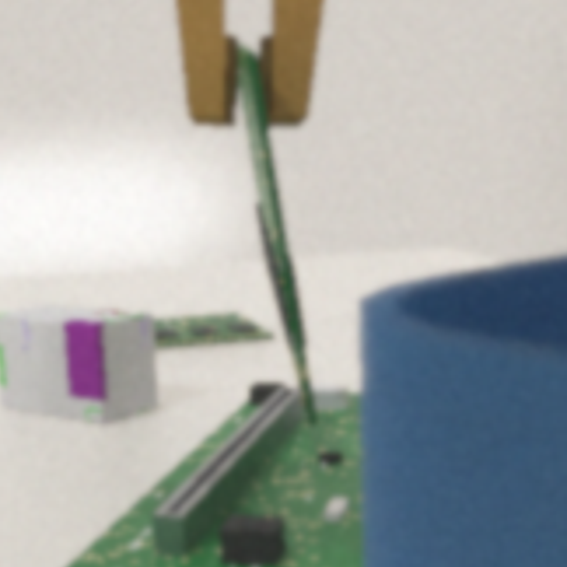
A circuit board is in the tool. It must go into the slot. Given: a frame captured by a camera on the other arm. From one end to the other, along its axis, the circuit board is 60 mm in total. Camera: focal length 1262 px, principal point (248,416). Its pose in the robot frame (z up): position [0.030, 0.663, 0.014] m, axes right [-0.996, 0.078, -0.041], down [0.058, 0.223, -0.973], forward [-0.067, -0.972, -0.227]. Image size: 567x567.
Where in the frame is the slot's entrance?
(241,439)
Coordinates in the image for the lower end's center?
(293,351)
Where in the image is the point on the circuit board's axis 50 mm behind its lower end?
(250,99)
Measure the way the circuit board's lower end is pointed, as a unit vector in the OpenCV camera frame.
[0.17, 0.94, 0.30]
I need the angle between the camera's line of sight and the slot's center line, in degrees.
76 degrees
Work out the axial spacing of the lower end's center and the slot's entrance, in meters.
0.016 m
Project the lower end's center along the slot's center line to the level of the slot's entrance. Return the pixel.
(295,427)
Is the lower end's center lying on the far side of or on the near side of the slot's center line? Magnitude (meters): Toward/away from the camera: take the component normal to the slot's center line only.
Hard to tell from this view: somewhere between 0.005 m to the far side and 0.017 m to the far side. A closer look or another angle would help.
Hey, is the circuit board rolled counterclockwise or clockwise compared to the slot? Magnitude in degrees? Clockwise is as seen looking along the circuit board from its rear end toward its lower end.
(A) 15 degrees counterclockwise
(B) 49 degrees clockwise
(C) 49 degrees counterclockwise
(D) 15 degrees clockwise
A
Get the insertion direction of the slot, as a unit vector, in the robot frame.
[0.00, 0.00, -1.00]
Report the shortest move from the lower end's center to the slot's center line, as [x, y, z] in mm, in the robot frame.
[11.6, 7.0, 0.0]
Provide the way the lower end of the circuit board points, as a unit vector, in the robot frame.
[-0.14, -0.07, -0.99]
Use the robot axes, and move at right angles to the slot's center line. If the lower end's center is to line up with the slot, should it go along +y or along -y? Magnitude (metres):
Unclear from this view: probably between 0.003 m -y and 0.009 m +y. I'd look again from closer, or from another side.
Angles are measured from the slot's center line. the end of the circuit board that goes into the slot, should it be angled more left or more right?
left
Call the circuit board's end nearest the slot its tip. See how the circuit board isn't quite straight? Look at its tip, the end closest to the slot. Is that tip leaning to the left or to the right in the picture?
Right
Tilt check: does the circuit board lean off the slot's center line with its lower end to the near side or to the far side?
Far side
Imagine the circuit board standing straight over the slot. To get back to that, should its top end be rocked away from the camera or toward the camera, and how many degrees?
Away from the camera, 5 degrees.
